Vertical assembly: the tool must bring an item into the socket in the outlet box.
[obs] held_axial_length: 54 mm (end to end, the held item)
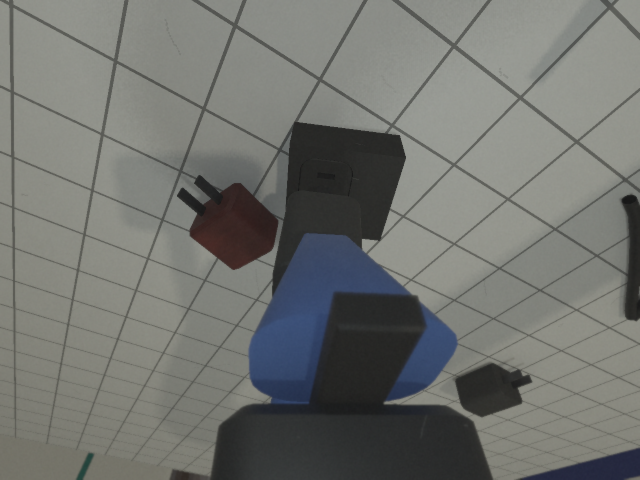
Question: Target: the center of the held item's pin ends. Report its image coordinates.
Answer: [322, 200]

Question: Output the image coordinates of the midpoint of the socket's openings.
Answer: [324, 188]

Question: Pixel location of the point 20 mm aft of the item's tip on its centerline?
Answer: [320, 230]

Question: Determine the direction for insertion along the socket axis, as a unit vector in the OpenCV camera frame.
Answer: [0.04, -0.67, 0.74]

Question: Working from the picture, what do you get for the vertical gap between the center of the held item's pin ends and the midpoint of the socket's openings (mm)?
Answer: 8.5 mm

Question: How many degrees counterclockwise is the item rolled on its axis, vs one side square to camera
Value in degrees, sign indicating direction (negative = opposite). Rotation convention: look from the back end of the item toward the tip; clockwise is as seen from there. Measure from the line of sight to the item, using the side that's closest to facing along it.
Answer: -3

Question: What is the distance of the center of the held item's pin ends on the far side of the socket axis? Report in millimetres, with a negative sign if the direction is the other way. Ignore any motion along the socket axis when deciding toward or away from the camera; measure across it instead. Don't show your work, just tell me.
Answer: 0.3
